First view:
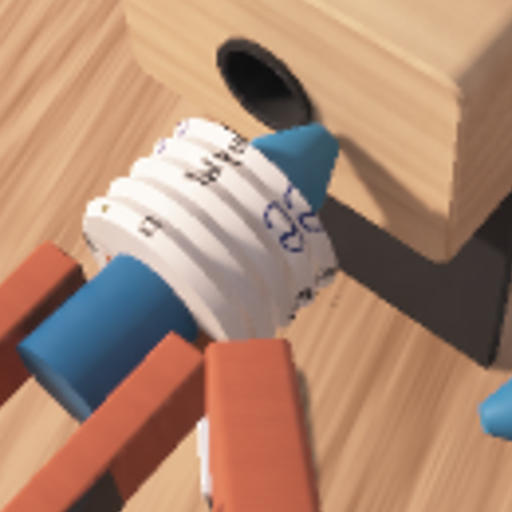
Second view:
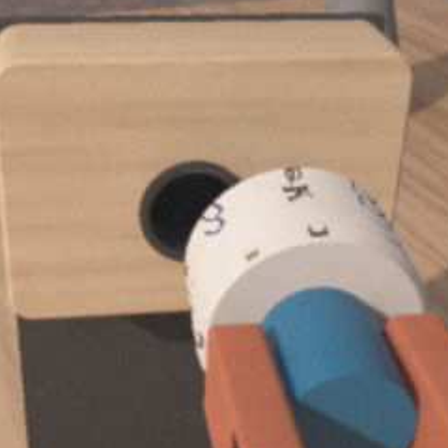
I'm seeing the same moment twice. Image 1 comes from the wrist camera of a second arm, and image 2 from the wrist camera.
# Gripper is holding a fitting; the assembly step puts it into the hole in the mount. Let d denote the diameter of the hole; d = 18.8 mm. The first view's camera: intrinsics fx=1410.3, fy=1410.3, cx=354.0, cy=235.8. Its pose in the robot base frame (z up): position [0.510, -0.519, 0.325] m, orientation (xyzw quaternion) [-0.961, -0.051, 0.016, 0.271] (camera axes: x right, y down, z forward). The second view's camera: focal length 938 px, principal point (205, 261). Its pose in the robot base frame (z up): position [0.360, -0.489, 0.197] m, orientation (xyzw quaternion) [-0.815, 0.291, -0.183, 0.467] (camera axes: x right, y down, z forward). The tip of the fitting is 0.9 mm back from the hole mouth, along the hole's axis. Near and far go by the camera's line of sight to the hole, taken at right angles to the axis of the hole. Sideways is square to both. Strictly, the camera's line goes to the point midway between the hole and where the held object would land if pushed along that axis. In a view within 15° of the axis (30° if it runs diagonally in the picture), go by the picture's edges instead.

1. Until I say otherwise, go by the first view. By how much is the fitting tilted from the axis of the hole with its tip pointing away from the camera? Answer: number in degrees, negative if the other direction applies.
-1

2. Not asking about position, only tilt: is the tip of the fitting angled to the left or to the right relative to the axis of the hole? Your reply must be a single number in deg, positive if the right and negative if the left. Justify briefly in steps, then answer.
Tip at (325, 138)
50 mm back along its center line: (138, 314)
If it were straight, that would be at (147, 321)
The difference has a component of 11.2 px to the left
At about 5.69 px/mm, that's 11.2 / 5.69 = 2.0 mm
Its tail end leans asin(2.0 / 50) = 2° that way, so its tip points to the right
=> 2
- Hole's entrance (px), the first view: (261, 90)
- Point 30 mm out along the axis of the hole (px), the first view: (157, 192)
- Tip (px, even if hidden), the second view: (273, 216)
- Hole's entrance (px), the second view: (194, 215)
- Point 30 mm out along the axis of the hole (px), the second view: (216, 289)
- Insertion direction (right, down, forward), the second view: [-0.14, -0.50, 0.86]
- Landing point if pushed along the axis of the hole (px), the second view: (272, 214)
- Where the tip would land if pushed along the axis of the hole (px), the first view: (328, 135)
